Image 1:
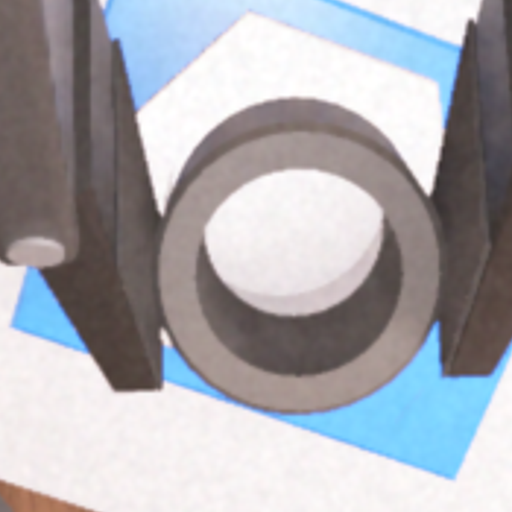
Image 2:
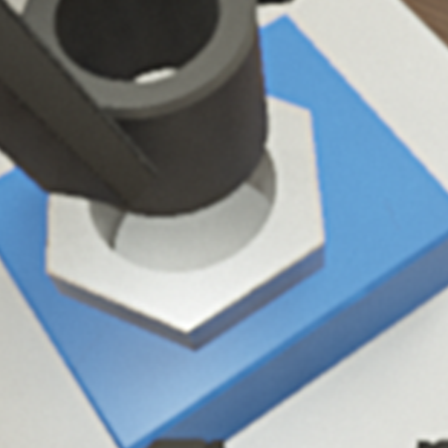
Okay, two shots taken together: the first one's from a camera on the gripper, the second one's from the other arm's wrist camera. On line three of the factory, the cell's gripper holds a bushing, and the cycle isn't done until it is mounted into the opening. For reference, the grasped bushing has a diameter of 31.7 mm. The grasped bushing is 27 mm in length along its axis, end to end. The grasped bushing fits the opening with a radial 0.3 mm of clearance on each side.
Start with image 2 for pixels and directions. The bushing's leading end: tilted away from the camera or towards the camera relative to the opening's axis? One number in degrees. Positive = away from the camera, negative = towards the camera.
1
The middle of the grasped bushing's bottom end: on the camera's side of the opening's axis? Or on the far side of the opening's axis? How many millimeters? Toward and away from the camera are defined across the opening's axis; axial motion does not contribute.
Far side, 1.4 mm
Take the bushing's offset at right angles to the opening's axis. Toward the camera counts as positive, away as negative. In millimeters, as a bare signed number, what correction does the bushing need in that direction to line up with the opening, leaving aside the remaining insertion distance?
1.4
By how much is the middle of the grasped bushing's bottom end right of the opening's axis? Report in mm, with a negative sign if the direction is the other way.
0.3
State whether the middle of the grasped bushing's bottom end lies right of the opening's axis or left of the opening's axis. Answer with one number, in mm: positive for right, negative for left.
0.3
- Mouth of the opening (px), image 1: [282, 215]
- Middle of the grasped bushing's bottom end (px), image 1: [293, 228]
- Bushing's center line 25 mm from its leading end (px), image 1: [298, 272]
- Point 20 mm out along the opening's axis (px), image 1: [285, 243]
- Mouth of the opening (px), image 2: [182, 186]
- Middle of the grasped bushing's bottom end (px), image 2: [168, 128]
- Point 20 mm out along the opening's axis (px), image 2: [163, 118]
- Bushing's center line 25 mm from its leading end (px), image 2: [140, 24]
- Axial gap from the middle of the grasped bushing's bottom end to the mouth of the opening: 15.1 mm
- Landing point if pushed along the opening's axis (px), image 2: [182, 179]
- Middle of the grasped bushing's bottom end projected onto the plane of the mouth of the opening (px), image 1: [290, 208]
